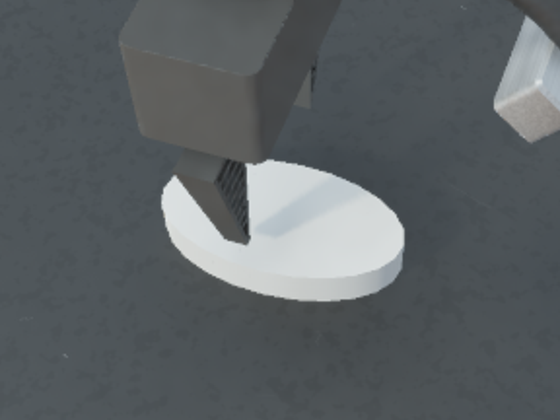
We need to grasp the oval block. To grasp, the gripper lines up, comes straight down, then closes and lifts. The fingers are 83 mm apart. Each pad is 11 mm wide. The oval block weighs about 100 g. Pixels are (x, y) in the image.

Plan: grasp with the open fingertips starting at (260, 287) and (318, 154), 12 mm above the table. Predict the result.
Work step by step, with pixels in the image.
Way in: clear.
The fingers overlap it by 7 mm from their tips.
Width at the pads: 63 mm
Once gripped, the pads press on it head-on.
Weight: about 100 g
Center of mass: (282, 228), 2 mm horizontally from the middle of where it's gripped
The pads can hold that.
Answer: It's held firmly, and lifts cleanly.
